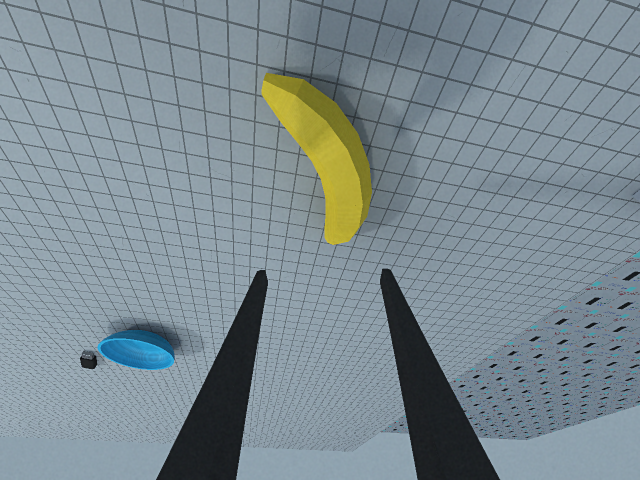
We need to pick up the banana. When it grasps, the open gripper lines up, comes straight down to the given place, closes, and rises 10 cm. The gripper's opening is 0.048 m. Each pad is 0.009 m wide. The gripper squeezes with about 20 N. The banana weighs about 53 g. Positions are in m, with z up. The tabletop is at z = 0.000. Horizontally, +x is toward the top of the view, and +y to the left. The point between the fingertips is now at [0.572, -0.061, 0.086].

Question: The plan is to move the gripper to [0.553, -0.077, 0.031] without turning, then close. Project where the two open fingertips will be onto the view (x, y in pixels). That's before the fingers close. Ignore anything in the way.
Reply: [310, 228] and [386, 227]

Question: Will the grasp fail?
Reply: Yes
